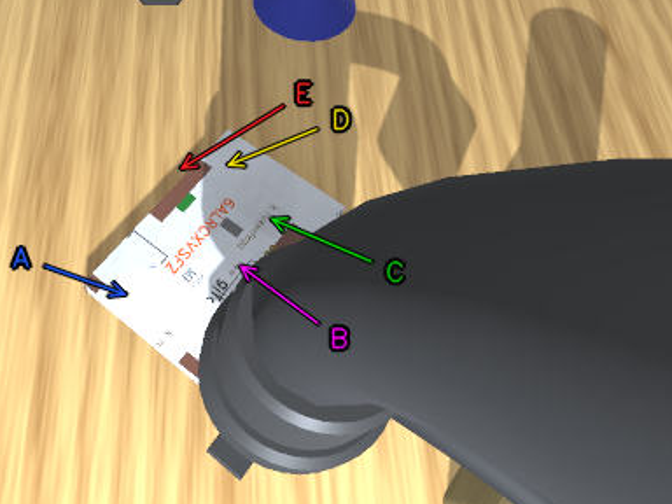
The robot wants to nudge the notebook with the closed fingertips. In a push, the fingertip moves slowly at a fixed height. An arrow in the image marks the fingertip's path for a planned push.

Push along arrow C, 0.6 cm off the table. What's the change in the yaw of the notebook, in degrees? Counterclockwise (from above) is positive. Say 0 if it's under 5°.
17
